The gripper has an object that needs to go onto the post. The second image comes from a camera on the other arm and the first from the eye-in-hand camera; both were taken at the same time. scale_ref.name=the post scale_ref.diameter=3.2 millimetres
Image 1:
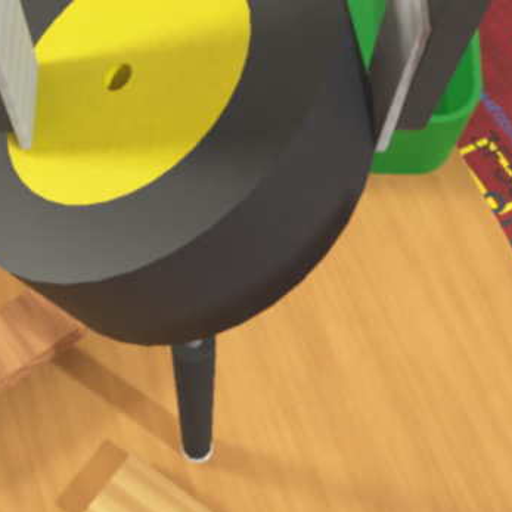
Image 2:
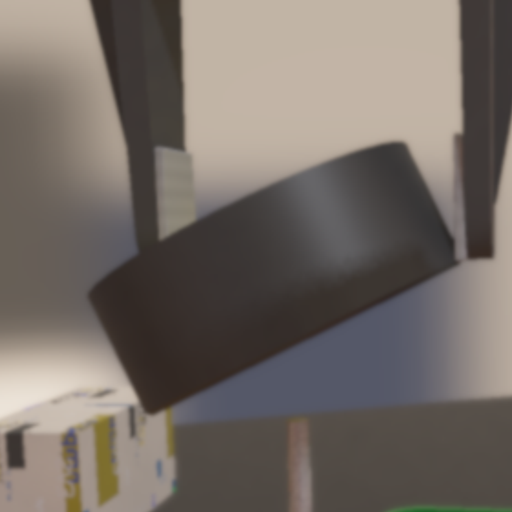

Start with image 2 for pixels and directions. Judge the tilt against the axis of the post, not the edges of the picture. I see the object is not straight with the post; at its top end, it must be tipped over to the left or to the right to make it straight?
It must be tipped to the right.
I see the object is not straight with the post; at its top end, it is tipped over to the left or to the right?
It is tipped to the left.
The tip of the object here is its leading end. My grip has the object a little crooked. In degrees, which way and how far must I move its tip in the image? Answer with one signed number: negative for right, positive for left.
24°
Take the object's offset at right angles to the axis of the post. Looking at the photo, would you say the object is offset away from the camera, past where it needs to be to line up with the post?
Yes
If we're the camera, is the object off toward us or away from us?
away from us
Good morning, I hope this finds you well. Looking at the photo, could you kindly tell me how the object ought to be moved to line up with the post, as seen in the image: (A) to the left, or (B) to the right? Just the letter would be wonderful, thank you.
A
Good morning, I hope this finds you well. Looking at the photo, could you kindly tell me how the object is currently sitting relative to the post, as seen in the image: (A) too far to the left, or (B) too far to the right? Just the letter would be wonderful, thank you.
B
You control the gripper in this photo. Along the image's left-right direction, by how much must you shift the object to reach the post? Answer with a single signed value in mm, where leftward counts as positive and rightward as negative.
+2.0 mm
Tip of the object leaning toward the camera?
Yes
